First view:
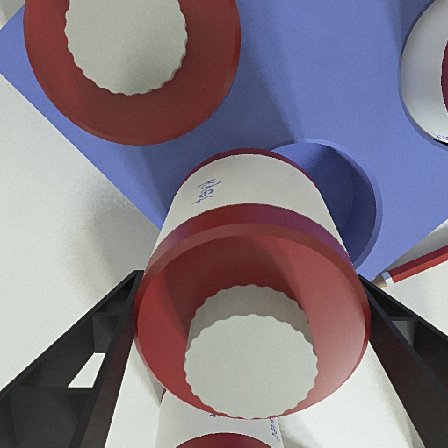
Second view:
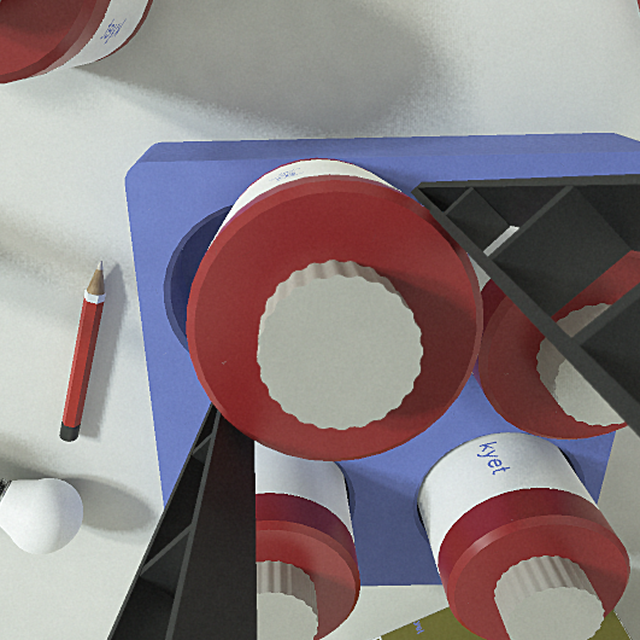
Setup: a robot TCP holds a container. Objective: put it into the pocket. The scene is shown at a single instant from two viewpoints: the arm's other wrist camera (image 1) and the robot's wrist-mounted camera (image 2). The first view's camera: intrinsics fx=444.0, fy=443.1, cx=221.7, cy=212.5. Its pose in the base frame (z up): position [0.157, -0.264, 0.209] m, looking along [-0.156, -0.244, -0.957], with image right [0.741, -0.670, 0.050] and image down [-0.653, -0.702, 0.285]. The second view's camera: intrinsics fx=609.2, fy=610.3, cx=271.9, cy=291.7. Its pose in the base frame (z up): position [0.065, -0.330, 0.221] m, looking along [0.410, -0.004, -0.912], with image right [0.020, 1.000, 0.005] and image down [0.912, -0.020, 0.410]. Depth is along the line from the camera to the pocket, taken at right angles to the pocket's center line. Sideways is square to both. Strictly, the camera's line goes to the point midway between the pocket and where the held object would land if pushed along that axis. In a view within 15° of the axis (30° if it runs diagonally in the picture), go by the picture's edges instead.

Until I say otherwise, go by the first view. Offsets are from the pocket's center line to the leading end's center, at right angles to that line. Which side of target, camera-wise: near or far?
Near.
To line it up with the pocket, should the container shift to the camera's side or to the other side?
the other side
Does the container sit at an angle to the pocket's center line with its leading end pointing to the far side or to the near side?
Near side
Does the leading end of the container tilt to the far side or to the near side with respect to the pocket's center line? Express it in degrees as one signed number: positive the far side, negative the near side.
-3
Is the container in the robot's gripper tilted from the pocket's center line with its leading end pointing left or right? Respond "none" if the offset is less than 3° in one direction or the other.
Right
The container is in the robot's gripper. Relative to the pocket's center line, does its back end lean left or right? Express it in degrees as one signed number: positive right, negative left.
-8
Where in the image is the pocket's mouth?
[302, 219]
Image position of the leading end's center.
[247, 221]
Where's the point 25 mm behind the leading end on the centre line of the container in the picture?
[247, 249]
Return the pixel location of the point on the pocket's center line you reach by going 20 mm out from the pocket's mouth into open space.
[314, 235]
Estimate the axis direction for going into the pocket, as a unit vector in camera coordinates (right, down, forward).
[-0.05, -0.28, 0.96]
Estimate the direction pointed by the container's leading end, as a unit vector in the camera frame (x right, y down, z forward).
[0.04, -0.39, 0.92]
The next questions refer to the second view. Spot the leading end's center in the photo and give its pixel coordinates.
[316, 256]
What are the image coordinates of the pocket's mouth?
[264, 298]
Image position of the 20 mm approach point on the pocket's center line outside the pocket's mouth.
[263, 325]
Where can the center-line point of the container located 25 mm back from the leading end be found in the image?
[321, 275]
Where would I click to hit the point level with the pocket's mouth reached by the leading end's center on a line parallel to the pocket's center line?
[315, 250]
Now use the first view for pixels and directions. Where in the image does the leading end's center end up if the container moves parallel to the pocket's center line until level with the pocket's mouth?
[245, 217]
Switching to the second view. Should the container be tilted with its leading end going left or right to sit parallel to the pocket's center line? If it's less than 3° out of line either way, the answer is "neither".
neither
